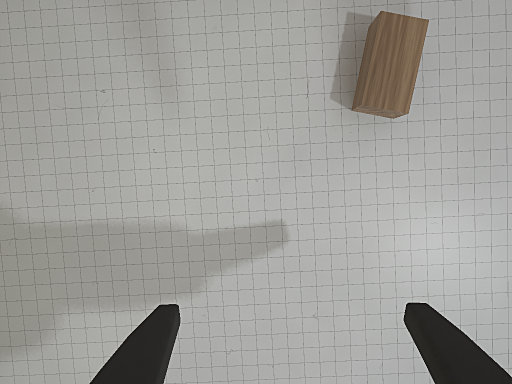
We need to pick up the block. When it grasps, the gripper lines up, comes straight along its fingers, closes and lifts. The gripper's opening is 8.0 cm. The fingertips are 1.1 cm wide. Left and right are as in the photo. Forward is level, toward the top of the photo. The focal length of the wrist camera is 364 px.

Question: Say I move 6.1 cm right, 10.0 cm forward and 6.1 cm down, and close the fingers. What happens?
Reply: It's held firmly, and lifts cleanly.
